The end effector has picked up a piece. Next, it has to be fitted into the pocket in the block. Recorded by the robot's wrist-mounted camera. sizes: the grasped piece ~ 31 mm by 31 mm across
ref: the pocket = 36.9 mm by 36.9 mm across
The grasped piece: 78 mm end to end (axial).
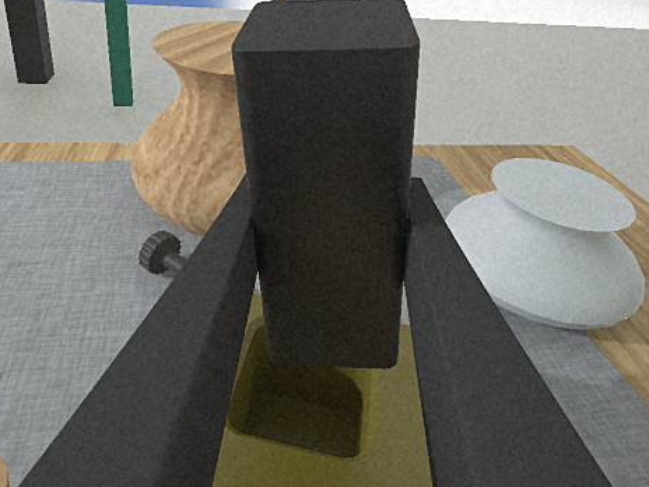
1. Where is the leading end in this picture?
[333, 313]
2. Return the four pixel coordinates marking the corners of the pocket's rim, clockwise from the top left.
[258, 314], [374, 339], [366, 458], [221, 423]
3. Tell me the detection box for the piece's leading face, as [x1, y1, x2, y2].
[266, 269, 399, 370]
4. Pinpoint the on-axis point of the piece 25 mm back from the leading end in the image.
[331, 240]
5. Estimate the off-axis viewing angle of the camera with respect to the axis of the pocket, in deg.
38
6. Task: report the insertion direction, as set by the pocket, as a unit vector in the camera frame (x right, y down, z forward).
[-0.08, 0.89, 0.44]
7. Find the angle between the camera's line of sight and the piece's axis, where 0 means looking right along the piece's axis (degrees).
41
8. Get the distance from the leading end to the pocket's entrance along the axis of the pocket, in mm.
24.2
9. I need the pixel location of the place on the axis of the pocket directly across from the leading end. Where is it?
[313, 313]
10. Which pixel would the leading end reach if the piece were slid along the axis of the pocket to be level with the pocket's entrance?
[323, 377]
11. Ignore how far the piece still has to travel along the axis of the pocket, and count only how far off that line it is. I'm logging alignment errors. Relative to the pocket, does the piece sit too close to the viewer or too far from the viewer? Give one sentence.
It sits too far from the viewer.
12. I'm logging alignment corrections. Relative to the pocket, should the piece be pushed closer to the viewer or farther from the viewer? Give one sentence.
It should be pushed closer to the viewer.
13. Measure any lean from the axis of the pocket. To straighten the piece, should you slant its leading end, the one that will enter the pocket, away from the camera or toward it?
toward
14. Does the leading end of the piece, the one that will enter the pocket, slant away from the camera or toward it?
away
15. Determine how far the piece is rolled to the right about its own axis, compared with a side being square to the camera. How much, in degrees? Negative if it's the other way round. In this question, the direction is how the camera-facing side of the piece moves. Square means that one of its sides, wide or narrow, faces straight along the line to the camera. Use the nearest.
-2
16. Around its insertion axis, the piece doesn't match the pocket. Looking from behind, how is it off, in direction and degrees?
Counter-clockwise by 6°
